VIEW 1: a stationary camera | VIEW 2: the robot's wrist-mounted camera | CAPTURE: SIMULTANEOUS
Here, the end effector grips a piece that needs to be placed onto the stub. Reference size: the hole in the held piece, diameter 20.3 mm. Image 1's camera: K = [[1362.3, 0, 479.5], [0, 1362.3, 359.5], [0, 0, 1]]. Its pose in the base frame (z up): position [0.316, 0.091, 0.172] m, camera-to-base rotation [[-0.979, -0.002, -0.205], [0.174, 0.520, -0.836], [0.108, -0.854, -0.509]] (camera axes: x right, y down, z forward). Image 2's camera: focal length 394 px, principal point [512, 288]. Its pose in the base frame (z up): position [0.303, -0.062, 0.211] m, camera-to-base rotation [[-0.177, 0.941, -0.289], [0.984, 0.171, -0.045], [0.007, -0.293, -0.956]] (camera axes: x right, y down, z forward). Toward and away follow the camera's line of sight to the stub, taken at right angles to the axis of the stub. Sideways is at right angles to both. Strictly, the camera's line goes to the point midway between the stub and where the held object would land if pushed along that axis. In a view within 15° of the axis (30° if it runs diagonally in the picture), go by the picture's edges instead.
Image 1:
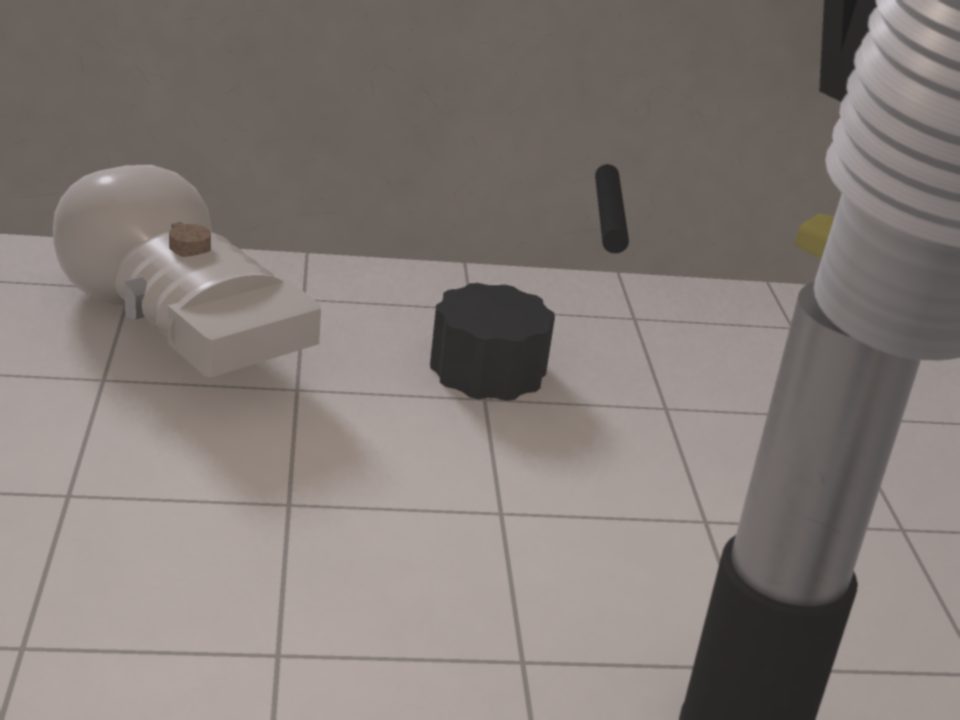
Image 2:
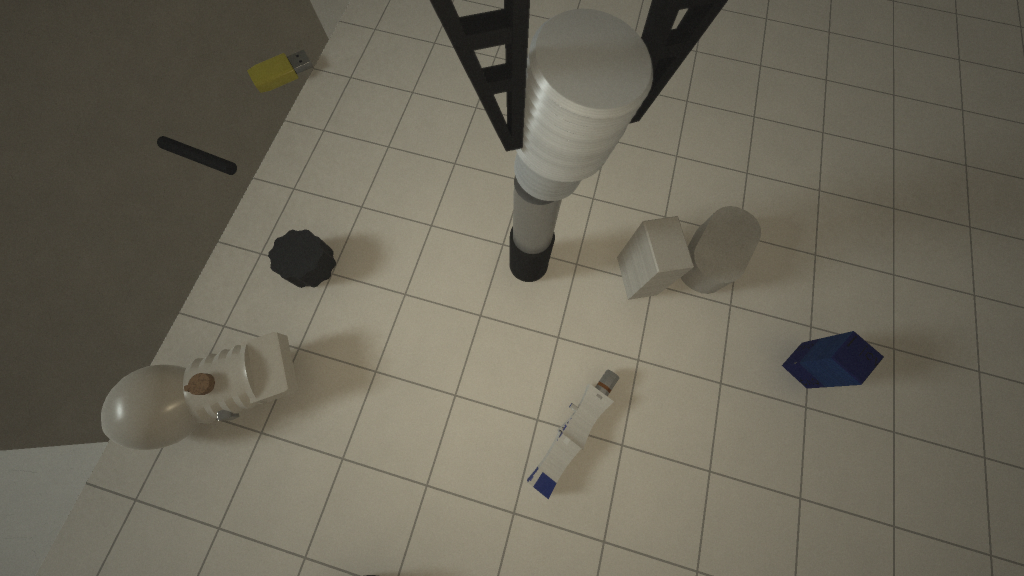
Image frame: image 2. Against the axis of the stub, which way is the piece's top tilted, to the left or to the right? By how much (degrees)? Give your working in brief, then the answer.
Leading end at [547, 170]
50 mm back along its center line: [593, 60]
If it were straight, that would be at [567, 50]
The difference has a component of 26.9 px to the right
At about 4.16 px/mm, that's 26.9 / 4.16 = 6.5 mm
Its top leans asin(6.5 / 50) = 7° that way, so its leading end points to the left
Answer: 7° right
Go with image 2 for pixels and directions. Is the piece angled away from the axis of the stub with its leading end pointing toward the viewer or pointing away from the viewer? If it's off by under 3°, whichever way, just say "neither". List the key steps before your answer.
If it were straight, the piece would be seen about 34° from end-on
It's seen about 33° from end-on
Its top leans 34 - 33 = 1° toward the viewer, so its leading end points away from the viewer
Answer: neither
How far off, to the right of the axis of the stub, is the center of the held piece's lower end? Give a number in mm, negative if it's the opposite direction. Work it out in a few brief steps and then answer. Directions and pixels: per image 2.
Leading end at [547, 170], stub at [539, 181]
Gap along the axis ≈ 1.8 mm
Pushed straight on, it lands at [547, 172]
Its miss has a component of 6.2 px to the right
Scale that way ≈ 2.74 px/mm
Offset = 6.2 / 2.74 = 2.3 mm
Answer: 2.3
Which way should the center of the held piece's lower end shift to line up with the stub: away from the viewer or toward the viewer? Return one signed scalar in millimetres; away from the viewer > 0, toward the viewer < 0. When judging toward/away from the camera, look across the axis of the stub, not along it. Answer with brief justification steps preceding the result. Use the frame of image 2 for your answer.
Image 2: leading end at [547, 170], stub at [539, 181]
Image 1: leading end at [901, 306], stub at [864, 309]
Let g be the gap along the axis, d the offset away from image 2's camera, and s the offset to the right in image 2
s ≈ 2.3 mm
In image 2 it looks 4.5 mm out along the axis: 0.54 g + 0.84 d - 0.01 s = 4.5
In image 1 it looks 1.7 mm out along the axis: 0.9 g + 0.23 d - 0.36 s = 1.7
Solving: g = 1.7 mm, d = 4.3 mm
Answer: -4.3
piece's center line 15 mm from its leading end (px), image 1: [934, 216]
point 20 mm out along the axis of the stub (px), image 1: [901, 179]
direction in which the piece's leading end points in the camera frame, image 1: [-0.10, 0.78, 0.62]
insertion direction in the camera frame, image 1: [-0.11, 0.85, 0.51]
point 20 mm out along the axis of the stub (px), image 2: [544, 147]
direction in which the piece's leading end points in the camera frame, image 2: [-0.13, 0.24, 0.96]
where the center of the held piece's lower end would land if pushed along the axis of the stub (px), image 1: [898, 317]
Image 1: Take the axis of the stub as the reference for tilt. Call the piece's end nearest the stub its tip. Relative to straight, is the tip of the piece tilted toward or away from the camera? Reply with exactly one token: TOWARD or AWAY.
AWAY
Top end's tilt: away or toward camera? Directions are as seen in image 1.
toward
